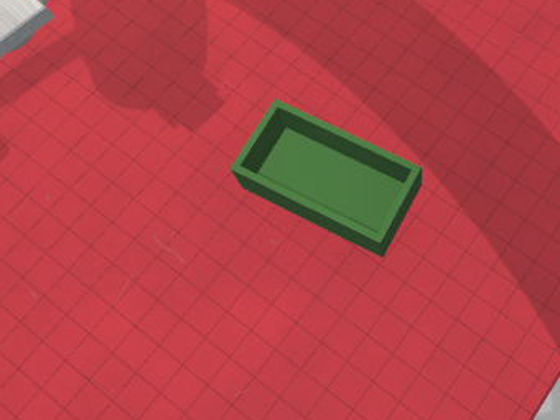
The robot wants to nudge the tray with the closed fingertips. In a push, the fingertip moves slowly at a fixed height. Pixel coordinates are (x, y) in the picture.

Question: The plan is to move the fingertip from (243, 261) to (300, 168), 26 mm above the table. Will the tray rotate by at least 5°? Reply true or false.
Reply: true
